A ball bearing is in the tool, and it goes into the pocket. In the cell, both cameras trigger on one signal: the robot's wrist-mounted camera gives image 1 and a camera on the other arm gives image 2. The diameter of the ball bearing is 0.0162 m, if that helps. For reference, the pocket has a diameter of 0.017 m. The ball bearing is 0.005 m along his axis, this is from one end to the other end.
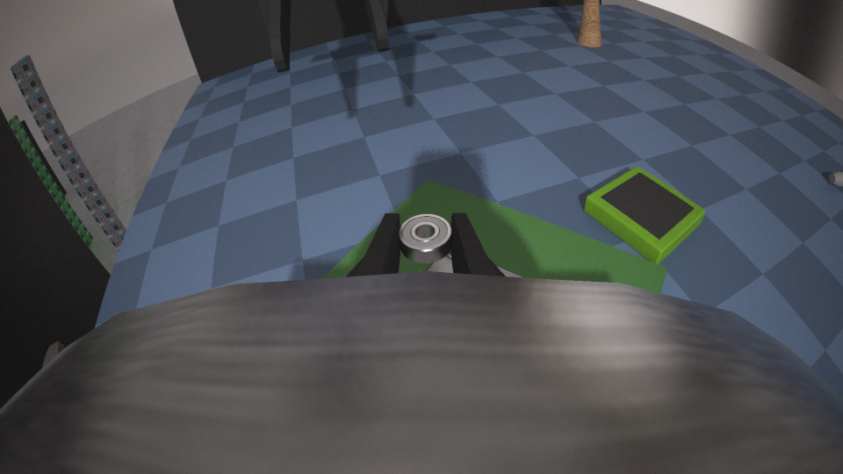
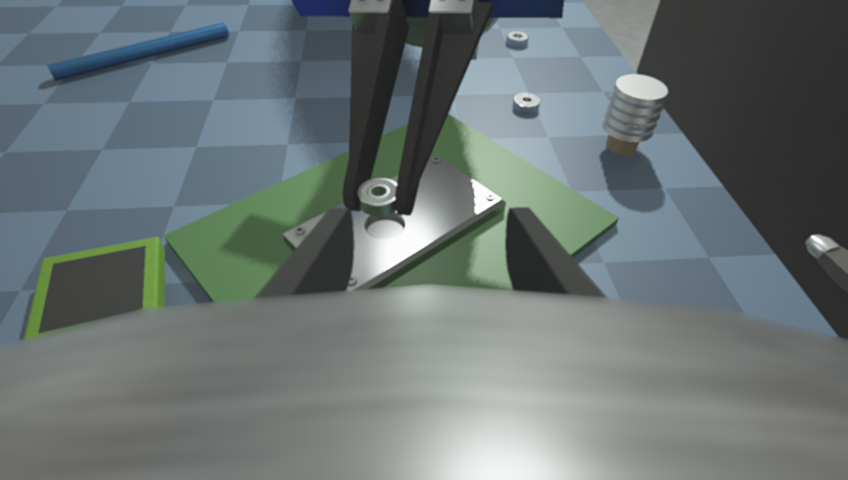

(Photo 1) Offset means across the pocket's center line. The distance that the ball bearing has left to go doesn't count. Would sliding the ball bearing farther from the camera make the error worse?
Yes
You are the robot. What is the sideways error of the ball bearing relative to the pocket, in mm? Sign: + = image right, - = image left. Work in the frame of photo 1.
-1.6 mm
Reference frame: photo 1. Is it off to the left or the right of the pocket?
left
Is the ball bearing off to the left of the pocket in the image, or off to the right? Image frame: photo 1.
It's off to the left.
